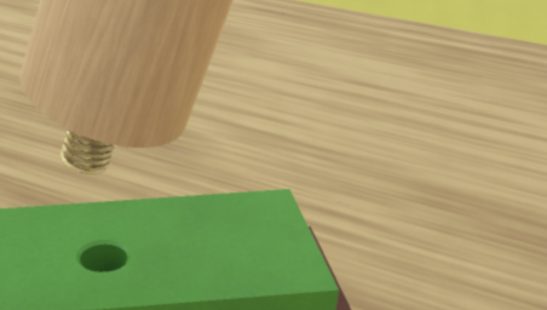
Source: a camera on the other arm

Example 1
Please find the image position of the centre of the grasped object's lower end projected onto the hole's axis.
(98, 154)
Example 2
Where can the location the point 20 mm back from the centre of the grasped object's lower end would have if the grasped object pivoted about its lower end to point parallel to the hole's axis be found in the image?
(78, 66)
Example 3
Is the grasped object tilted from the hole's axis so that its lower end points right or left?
Left
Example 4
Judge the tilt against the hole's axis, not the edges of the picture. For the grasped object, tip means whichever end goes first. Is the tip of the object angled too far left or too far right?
Too far left
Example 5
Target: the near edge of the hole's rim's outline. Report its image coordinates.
(104, 269)
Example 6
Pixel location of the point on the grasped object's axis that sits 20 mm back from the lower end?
(112, 74)
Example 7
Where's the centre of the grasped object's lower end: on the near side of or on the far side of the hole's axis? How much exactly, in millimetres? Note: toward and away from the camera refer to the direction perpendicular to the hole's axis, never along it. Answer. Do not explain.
2.0 mm to the near side
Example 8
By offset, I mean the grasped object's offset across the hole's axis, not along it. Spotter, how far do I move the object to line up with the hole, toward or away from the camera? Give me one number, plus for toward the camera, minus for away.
-2.0 mm
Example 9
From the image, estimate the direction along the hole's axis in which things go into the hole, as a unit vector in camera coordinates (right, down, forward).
[0.00, 0.83, 0.55]
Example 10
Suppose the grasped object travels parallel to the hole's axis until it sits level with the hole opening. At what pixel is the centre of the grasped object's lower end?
(90, 261)
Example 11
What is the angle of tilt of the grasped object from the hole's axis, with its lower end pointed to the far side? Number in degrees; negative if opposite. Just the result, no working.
5
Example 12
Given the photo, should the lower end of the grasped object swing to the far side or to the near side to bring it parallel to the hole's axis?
Near side
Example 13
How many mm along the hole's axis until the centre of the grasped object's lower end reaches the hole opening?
25.0 mm
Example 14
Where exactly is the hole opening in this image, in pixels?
(103, 255)
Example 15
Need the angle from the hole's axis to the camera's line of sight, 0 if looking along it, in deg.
54
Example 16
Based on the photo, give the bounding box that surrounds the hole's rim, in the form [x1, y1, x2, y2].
[79, 241, 127, 270]
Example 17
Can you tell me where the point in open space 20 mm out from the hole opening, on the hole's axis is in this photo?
(99, 176)
